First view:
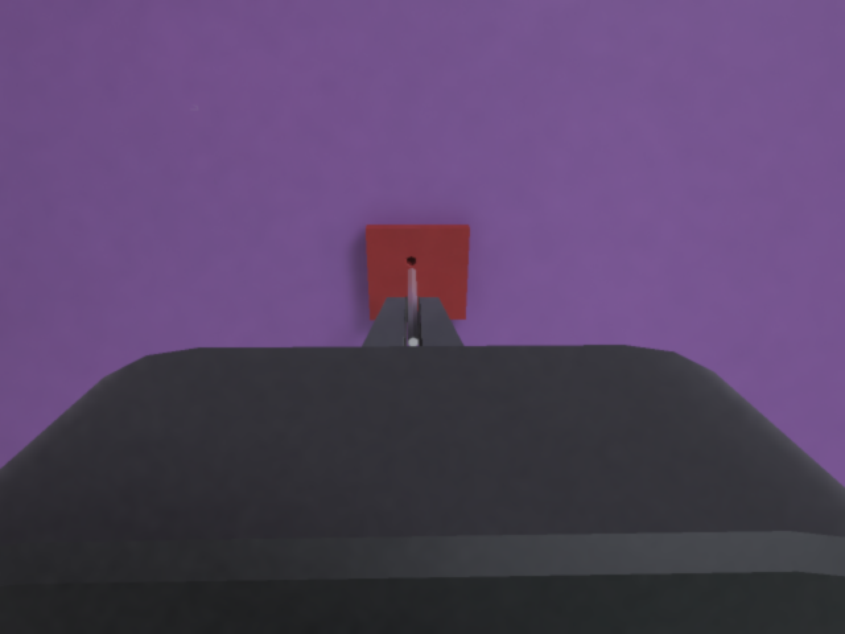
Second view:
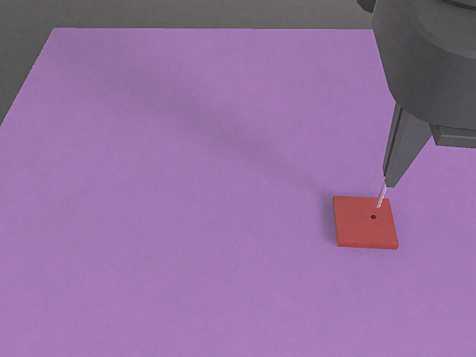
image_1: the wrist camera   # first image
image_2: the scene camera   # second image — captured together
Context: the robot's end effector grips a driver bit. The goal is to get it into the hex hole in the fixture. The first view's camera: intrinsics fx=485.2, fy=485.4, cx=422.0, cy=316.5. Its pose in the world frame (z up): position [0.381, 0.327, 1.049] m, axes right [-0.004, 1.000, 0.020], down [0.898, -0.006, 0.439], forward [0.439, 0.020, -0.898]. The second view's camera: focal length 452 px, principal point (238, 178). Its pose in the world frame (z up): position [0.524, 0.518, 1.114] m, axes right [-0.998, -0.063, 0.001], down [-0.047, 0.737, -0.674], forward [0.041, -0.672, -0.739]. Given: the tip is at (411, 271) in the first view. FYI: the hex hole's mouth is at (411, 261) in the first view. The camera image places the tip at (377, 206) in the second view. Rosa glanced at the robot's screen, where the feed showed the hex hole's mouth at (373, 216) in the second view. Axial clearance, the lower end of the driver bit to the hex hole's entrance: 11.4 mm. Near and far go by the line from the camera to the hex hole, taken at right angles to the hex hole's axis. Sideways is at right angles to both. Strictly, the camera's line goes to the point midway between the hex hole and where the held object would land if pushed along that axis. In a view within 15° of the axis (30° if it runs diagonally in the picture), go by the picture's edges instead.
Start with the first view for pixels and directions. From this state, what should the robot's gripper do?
It's lined up and straight, so push it straight in.
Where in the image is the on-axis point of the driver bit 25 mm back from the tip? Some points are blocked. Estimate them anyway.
(412, 299)
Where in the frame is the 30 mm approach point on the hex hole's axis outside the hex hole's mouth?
(411, 291)
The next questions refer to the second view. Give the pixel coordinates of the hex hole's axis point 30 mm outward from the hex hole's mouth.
(384, 187)
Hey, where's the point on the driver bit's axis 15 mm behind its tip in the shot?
(382, 191)
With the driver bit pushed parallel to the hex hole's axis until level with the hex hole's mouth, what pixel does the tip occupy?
(373, 216)
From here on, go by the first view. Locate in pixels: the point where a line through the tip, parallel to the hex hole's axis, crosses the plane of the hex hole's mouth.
(411, 261)
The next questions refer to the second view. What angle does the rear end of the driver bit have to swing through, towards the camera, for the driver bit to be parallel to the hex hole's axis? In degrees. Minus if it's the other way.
0
